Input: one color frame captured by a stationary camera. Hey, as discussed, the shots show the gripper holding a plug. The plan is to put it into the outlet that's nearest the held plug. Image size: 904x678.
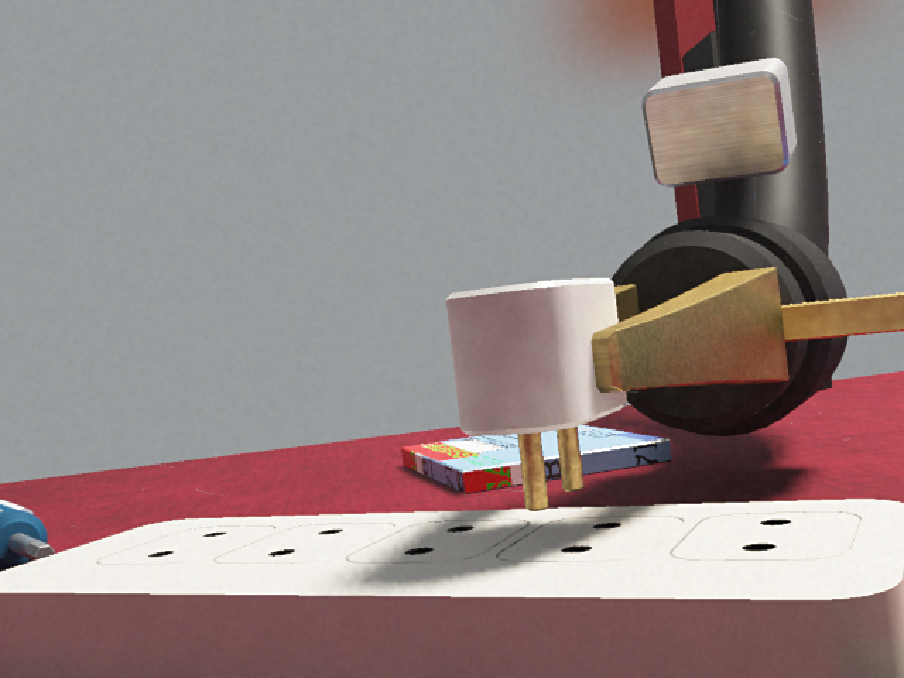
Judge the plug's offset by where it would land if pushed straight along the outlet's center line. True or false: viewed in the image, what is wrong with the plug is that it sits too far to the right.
False

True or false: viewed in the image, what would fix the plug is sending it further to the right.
True

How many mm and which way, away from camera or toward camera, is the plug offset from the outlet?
5.8 mm away from the camera.
